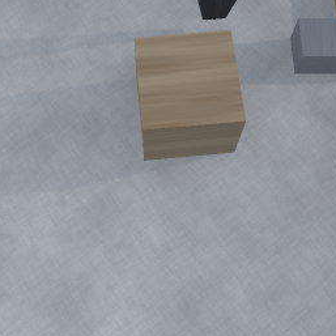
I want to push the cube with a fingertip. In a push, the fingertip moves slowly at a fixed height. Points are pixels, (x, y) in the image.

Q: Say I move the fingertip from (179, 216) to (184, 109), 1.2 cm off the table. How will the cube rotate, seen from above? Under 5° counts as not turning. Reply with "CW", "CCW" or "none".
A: none
